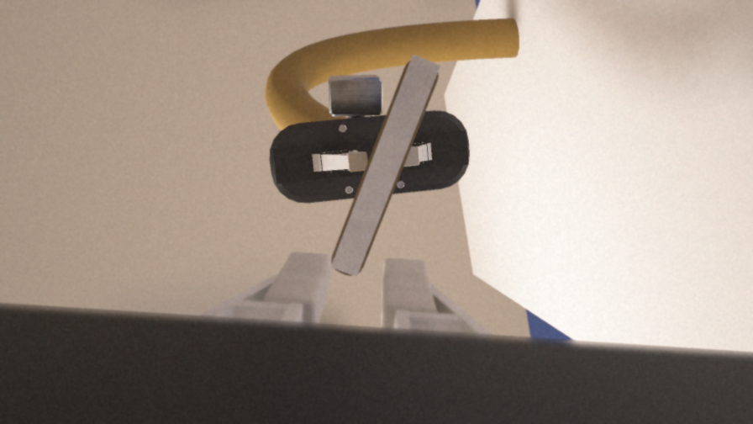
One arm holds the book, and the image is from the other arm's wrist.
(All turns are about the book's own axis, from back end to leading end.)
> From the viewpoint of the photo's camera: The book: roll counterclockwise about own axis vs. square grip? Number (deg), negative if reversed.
-27
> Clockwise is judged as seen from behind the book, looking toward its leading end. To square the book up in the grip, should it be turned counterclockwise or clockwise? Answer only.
clockwise
